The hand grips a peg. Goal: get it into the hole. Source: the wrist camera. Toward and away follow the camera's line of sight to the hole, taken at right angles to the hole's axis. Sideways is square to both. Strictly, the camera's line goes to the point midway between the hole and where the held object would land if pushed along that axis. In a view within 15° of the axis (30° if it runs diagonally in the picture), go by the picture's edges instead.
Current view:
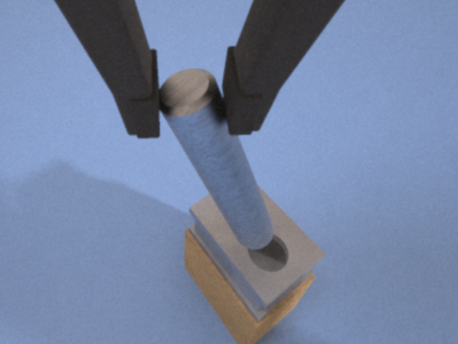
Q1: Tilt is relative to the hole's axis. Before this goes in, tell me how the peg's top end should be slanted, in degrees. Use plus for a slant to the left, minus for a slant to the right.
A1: -17°
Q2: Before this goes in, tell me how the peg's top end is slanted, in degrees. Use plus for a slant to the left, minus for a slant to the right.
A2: +17°
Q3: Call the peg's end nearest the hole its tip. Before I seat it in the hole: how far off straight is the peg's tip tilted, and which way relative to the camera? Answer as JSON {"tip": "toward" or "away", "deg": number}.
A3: {"tip": "away", "deg": 11}
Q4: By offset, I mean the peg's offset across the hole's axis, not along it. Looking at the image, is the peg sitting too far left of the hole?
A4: Yes
